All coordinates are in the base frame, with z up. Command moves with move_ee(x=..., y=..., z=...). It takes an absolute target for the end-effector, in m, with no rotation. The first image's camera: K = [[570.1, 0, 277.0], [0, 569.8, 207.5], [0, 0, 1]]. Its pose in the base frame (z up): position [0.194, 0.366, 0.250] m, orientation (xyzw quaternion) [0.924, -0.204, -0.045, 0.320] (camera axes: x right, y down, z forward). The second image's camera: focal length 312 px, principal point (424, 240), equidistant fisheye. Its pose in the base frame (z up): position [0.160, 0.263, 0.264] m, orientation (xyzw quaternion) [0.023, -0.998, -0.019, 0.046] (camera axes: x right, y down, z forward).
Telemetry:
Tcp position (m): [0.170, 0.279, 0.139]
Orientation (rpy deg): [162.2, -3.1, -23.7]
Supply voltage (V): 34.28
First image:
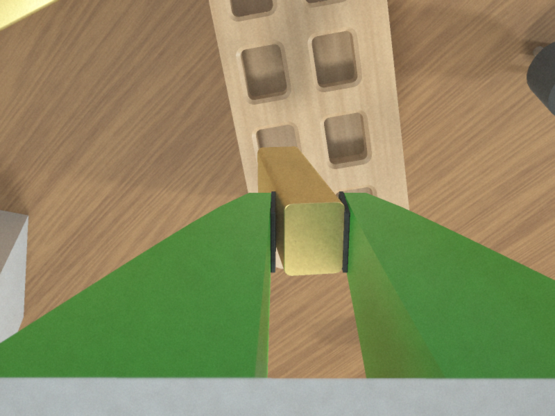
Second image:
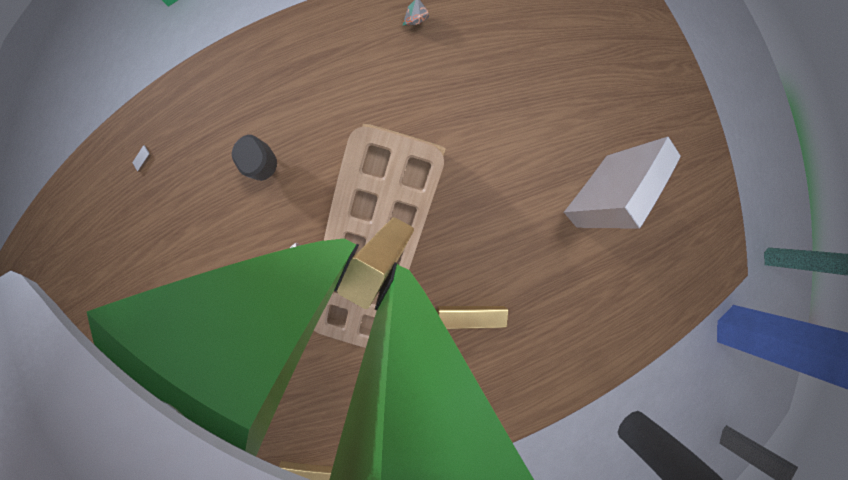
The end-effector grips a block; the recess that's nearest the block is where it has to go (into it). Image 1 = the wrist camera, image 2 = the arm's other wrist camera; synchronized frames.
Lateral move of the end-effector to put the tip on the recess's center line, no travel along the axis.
move_ee(x=0.169, y=0.278, z=0.139)
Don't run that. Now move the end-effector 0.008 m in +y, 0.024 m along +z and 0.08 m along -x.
move_ee(x=0.090, y=0.287, z=0.163)
